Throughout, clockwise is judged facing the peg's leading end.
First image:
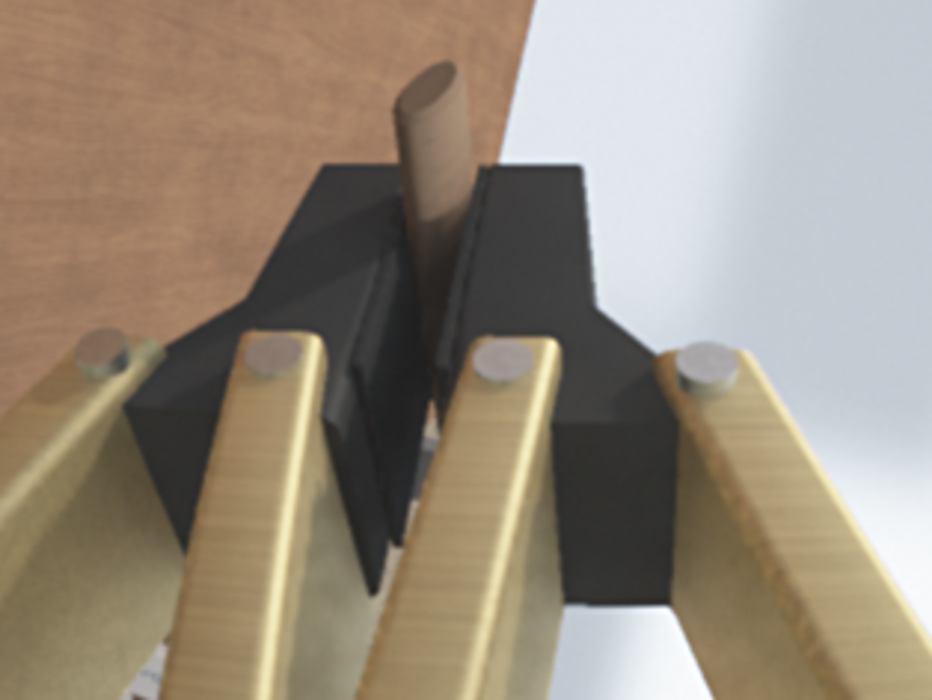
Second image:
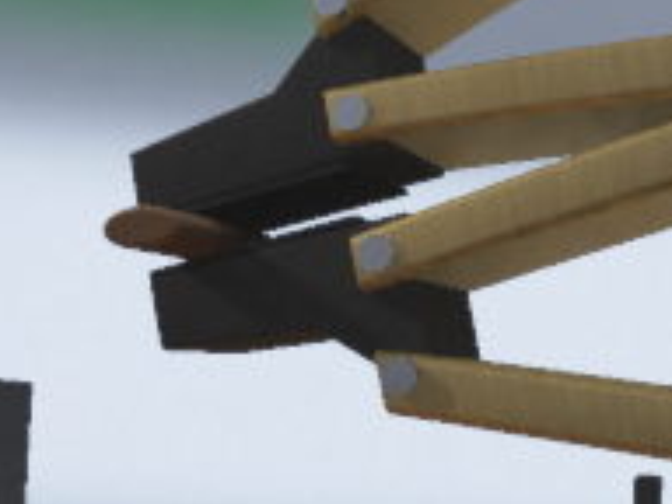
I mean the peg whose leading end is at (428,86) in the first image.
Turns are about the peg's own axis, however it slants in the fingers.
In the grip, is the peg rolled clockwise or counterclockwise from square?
Clockwise

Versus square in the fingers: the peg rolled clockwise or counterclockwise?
Clockwise
